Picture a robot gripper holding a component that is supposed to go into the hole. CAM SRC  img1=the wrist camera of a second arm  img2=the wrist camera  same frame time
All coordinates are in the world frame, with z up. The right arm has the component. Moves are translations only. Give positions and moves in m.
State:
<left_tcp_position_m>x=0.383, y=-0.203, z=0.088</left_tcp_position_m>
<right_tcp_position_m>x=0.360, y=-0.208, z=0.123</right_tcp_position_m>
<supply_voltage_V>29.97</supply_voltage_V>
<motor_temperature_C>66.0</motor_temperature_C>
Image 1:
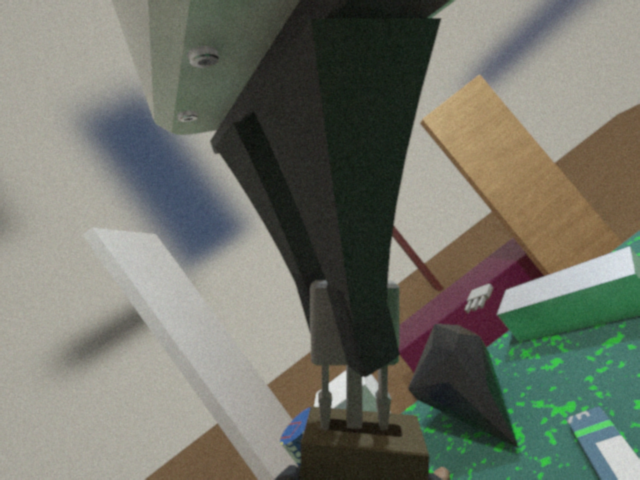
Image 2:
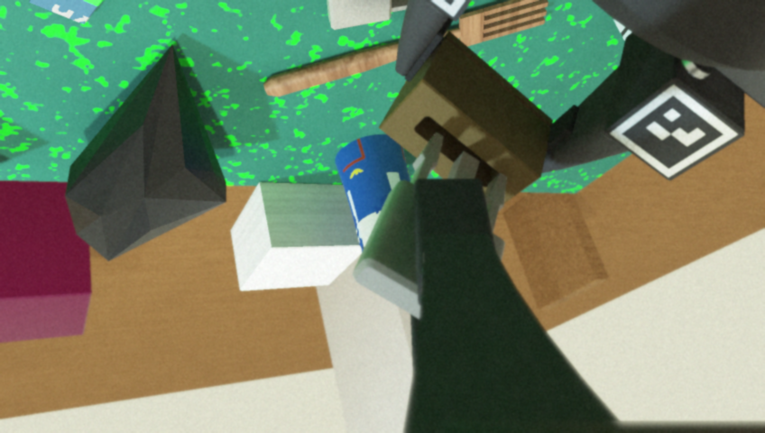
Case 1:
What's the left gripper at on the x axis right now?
0.383 m
